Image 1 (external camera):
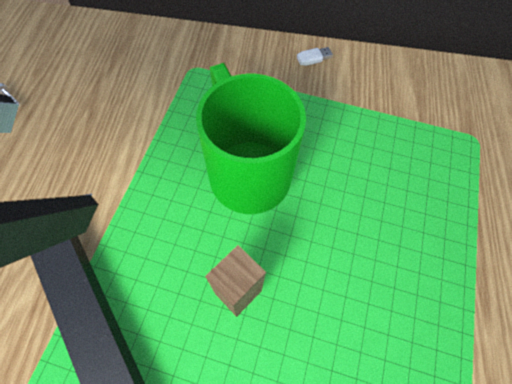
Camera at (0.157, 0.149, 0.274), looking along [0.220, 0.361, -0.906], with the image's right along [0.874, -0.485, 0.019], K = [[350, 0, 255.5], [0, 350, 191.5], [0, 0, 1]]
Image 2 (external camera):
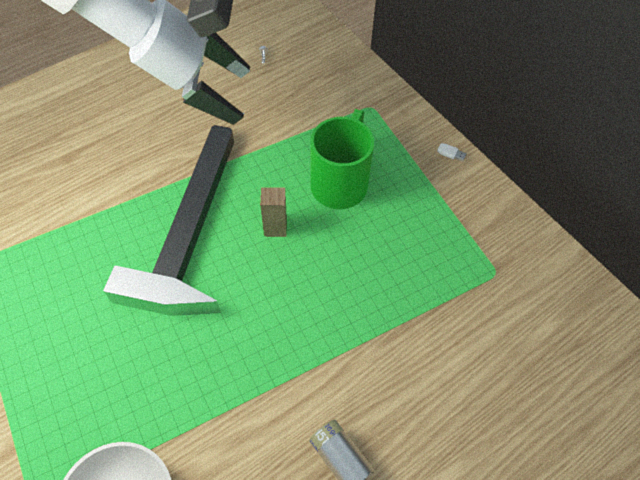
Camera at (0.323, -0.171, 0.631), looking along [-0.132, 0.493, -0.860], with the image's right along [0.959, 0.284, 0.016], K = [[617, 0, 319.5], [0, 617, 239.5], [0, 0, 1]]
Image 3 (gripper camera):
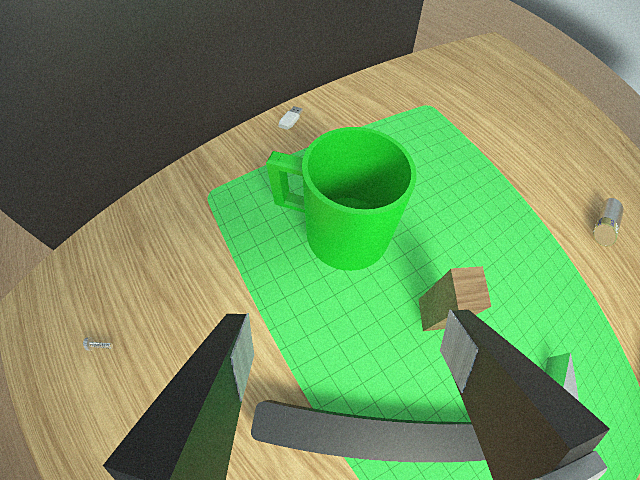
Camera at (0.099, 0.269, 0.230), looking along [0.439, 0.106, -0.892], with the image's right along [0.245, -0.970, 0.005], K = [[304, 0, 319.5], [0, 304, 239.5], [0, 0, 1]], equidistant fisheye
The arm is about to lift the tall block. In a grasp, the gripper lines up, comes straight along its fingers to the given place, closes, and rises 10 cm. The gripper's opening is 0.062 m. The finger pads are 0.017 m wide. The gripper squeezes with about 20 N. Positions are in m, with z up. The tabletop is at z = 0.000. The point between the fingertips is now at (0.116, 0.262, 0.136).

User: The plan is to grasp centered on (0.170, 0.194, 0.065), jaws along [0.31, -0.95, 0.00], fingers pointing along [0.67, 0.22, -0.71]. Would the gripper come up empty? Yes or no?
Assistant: No
